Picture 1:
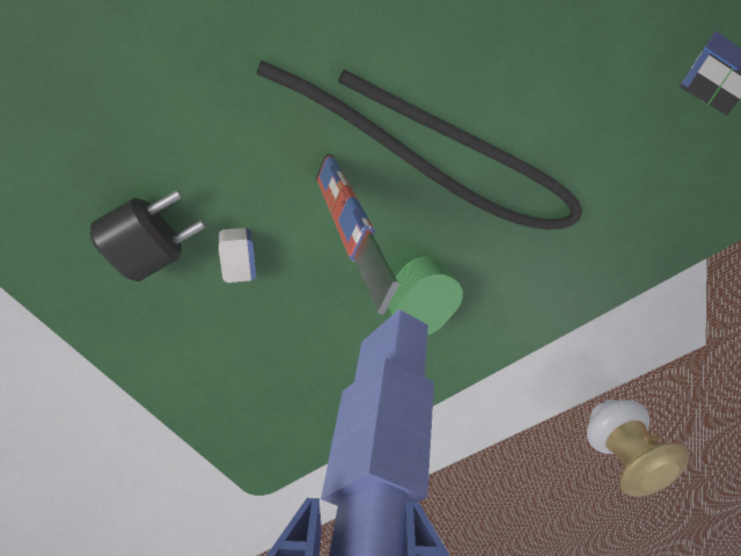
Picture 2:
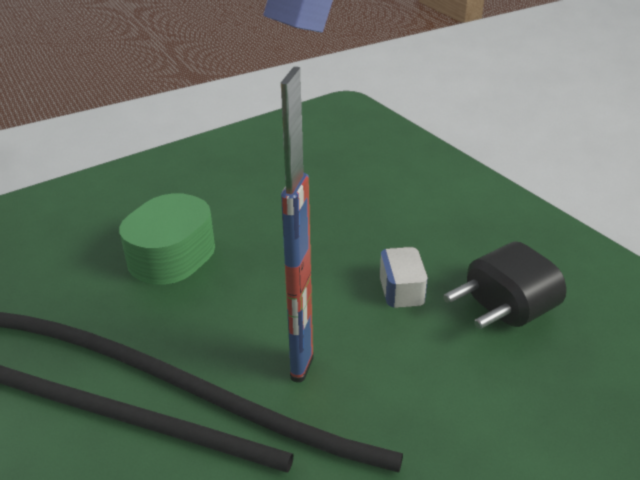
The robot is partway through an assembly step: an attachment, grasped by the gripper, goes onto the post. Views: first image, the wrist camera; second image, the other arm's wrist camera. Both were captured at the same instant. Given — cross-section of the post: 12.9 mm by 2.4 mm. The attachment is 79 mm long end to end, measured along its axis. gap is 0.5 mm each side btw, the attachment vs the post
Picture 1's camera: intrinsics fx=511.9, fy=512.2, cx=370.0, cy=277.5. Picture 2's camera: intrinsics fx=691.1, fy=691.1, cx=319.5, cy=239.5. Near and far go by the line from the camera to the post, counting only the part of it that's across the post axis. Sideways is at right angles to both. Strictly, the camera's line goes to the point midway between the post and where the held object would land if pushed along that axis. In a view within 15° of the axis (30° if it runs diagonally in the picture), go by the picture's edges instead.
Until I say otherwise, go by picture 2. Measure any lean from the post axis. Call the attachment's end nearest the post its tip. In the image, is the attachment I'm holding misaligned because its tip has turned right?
No
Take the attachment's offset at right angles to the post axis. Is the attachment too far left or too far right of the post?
right
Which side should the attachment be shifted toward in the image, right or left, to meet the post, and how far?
Left, 2 mm
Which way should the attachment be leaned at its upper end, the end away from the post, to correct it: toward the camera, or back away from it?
Toward the camera
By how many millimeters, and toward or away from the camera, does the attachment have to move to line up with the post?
4 mm toward the camera.
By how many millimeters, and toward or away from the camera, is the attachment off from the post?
4 mm away from the camera.
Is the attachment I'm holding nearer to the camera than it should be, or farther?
It's farther than it should be.
